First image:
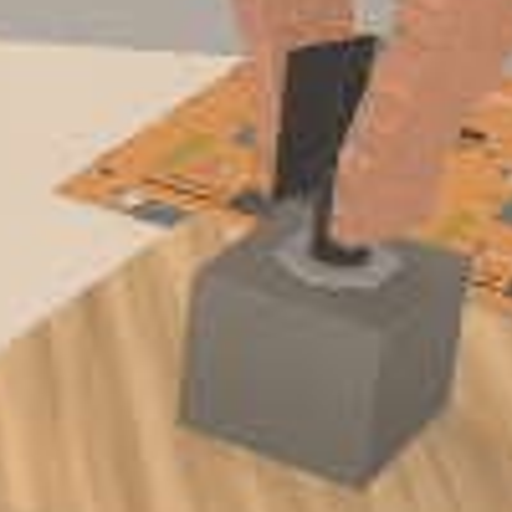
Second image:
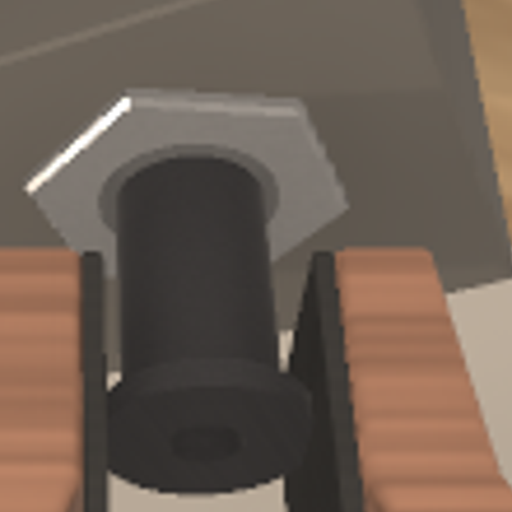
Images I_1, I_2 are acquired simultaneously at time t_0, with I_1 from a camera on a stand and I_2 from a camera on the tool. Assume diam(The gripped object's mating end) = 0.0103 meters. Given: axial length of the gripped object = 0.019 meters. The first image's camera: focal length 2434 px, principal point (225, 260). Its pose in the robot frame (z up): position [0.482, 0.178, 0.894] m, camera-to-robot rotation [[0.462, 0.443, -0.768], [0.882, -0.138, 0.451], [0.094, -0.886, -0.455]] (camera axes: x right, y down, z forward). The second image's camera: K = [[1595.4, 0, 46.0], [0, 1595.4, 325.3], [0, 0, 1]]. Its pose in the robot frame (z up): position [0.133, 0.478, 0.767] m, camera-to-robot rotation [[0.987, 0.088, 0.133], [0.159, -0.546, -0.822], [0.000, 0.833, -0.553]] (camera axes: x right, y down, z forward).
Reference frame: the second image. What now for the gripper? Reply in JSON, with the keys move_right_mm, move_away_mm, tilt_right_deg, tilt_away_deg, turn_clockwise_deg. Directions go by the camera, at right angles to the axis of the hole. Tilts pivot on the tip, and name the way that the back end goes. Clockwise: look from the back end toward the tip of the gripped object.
{"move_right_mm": -0.1, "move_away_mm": 0.1, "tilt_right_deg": 0, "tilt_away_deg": 0, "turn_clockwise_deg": 0}
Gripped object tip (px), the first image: (339, 253)
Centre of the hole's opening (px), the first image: (338, 254)
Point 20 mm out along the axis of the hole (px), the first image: (351, 153)
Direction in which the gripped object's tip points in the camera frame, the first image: [-0.09, 0.89, 0.46]
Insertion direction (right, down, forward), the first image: [-0.09, 0.89, 0.45]
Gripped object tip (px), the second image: (189, 203)
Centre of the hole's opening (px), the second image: (188, 202)
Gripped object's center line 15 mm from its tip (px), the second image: (201, 388)
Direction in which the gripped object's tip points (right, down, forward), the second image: [0.00, -0.83, 0.55]
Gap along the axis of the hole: 0 mm
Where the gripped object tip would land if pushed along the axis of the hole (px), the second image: (189, 201)
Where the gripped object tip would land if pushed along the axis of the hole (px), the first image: (338, 254)
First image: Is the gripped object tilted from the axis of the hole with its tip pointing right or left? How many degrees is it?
0°
